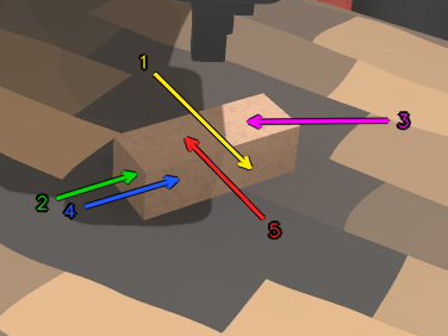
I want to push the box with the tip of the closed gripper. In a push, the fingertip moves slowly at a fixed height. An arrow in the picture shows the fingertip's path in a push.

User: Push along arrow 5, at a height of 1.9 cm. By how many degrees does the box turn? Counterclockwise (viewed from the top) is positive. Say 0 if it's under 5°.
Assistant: -32
